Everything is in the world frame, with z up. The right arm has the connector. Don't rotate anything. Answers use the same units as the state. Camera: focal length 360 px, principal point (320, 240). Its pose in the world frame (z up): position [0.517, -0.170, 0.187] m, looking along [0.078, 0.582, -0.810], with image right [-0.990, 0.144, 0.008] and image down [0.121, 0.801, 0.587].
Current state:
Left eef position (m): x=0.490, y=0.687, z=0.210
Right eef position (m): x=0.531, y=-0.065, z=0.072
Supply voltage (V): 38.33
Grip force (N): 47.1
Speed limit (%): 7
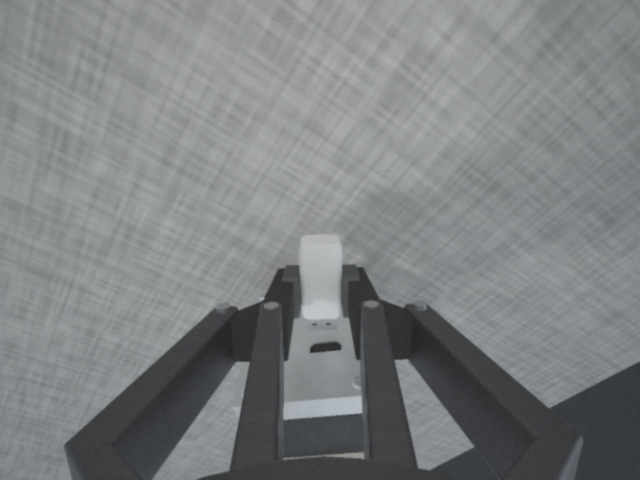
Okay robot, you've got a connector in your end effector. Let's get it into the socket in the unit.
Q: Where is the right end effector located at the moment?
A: x=0.531, y=-0.065, z=0.072

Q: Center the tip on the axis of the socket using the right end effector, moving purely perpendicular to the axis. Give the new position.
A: x=0.530, y=-0.065, z=0.078
